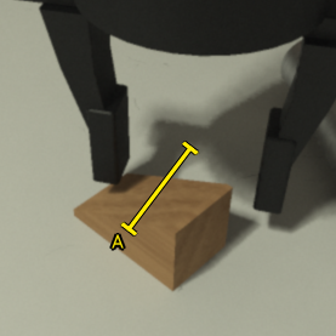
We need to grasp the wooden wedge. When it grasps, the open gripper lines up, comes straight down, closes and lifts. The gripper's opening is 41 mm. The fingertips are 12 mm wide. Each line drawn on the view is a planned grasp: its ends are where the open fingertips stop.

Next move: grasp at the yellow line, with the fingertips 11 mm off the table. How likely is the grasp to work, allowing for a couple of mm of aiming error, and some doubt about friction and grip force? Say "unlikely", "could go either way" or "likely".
unlikely
